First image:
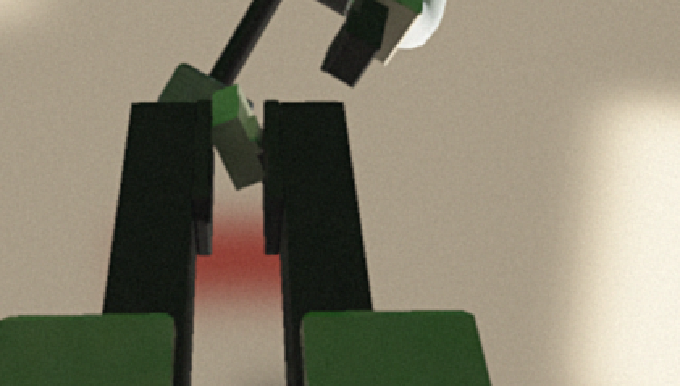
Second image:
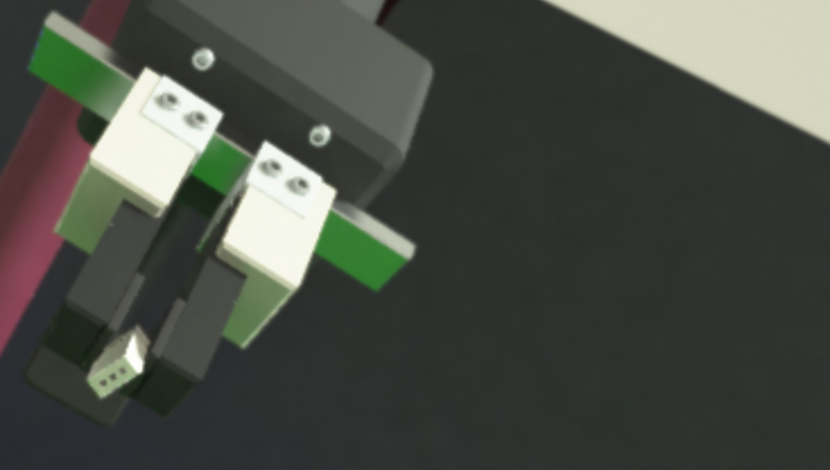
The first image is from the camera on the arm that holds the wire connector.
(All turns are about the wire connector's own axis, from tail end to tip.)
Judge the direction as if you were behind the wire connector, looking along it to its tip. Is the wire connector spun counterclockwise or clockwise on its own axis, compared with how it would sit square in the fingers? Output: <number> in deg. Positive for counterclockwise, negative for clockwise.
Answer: 23
